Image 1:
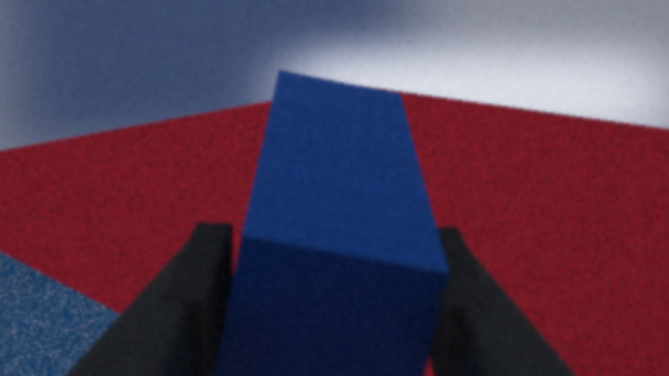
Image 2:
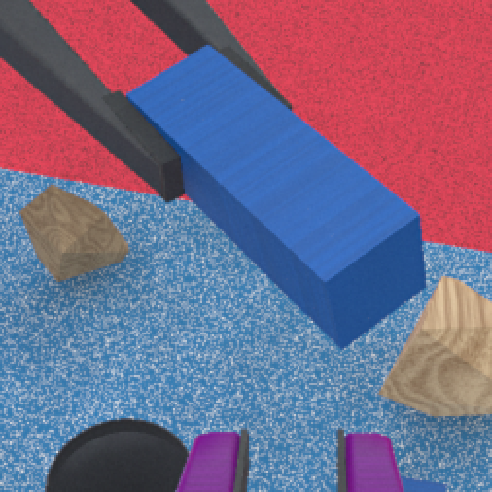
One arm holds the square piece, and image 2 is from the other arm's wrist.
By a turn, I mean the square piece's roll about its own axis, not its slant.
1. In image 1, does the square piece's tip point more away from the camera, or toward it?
away
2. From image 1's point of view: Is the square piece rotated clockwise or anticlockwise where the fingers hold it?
clockwise
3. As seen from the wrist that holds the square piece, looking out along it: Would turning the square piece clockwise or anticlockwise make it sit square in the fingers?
anticlockwise
